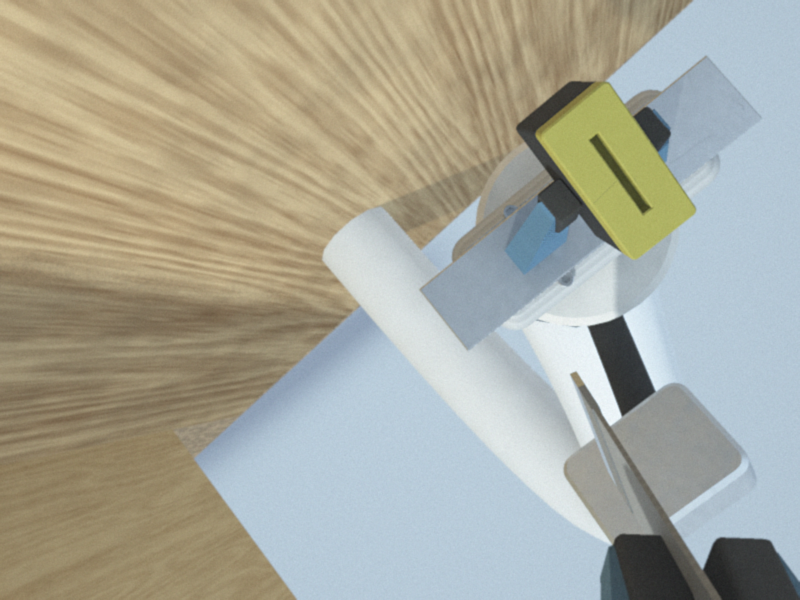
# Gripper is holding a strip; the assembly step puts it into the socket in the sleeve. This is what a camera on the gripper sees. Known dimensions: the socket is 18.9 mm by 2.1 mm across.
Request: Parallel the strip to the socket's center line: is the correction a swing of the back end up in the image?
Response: Yes

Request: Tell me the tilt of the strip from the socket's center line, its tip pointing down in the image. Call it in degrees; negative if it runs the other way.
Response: -4

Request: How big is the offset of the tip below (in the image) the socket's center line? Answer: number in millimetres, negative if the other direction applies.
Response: 29.3

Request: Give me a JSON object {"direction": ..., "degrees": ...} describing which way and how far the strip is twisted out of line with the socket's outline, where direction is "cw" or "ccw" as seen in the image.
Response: {"direction": "cw", "degrees": 16}
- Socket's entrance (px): [621, 174]
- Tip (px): [592, 422]
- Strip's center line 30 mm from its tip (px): [681, 569]
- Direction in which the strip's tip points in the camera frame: [-0.08, -0.36, 0.93]
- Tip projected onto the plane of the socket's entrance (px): [519, 318]
